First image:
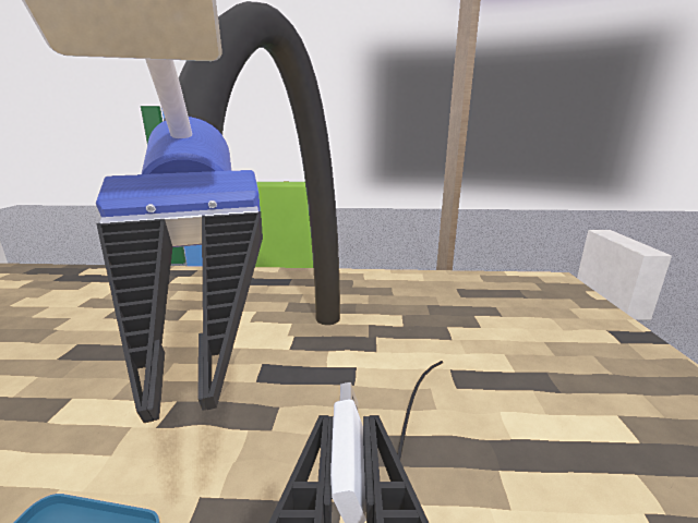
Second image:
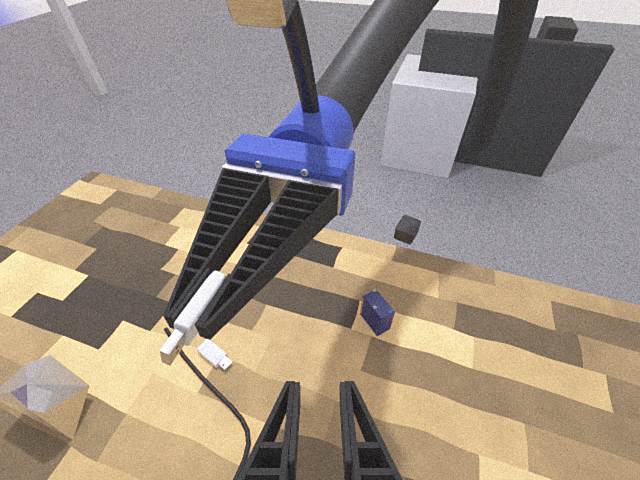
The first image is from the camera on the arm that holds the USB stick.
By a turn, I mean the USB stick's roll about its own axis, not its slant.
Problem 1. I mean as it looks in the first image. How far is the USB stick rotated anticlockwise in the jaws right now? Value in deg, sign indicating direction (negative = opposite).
16
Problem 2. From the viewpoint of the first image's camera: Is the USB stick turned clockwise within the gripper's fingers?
No
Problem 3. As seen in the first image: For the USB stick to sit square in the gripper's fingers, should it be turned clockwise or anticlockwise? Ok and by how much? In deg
16° clockwise
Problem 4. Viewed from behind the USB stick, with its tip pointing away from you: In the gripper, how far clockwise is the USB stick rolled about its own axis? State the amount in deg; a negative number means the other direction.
-16
